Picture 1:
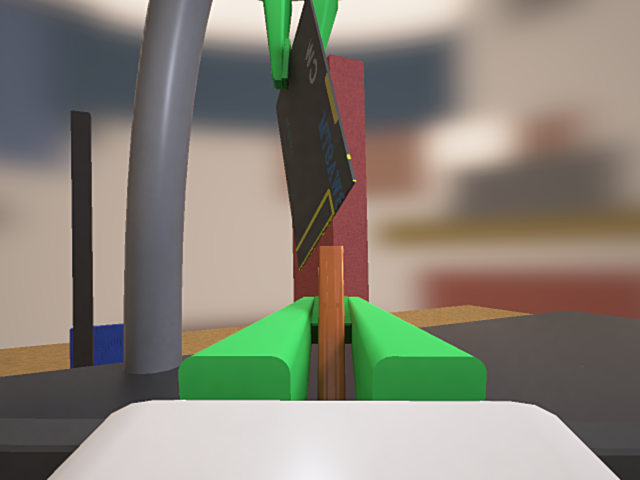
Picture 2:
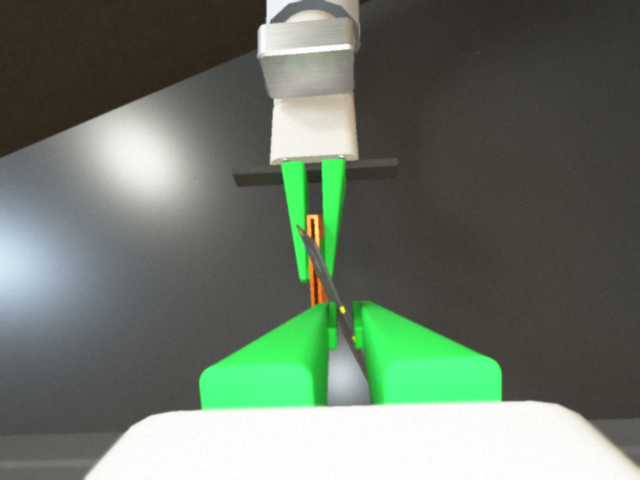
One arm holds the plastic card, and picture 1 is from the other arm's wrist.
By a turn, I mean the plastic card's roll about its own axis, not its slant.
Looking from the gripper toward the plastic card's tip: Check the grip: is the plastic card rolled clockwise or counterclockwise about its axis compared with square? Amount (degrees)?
20° counterclockwise

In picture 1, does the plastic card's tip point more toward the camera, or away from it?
Toward
